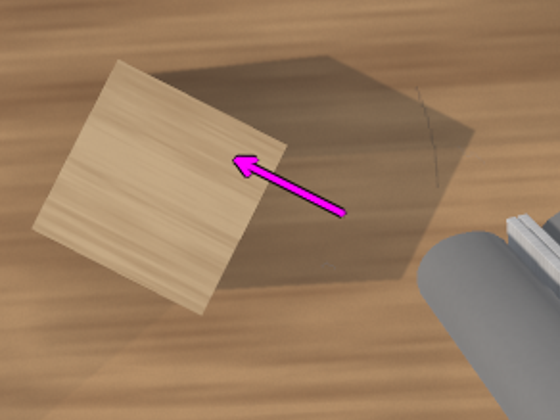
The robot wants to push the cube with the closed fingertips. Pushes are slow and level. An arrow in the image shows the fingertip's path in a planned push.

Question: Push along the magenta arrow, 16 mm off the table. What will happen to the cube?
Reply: It slides, and turns counterclockwise by about 15° (seen from above).
